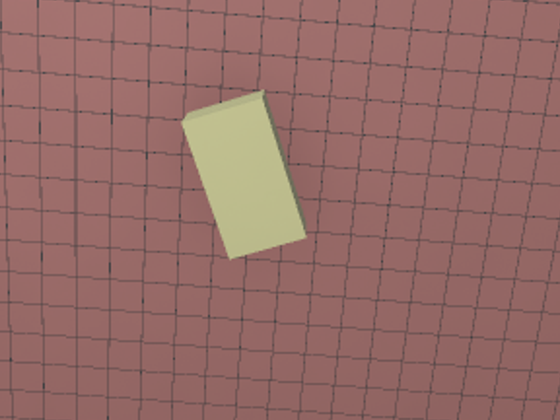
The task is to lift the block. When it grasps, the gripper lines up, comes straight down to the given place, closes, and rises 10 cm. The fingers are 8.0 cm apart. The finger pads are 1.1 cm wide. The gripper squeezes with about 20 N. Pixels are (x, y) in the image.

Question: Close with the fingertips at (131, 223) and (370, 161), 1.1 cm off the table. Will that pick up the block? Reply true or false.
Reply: true
